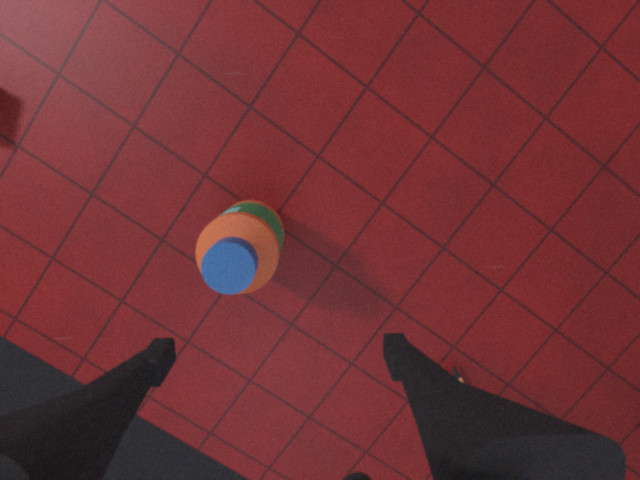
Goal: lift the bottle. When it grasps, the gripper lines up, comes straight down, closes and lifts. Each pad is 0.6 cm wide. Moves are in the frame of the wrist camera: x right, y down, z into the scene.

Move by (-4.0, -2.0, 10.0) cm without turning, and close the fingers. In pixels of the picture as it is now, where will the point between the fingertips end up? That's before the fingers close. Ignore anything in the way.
(226, 267)

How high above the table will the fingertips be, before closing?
7.7 cm

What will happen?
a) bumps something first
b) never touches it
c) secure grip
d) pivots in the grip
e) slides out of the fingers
c

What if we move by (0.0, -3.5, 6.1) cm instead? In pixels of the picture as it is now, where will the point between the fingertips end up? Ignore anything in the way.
(292, 240)
